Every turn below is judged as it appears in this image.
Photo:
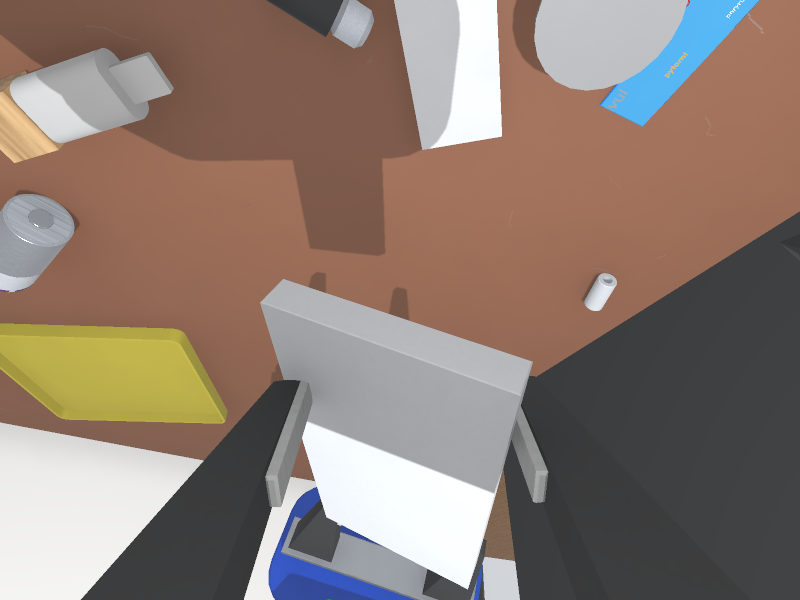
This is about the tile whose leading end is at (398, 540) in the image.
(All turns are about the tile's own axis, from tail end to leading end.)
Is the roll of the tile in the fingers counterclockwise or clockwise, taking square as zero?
Clockwise
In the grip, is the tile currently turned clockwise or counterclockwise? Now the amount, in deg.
Clockwise, 26°
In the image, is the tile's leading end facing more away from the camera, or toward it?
Away
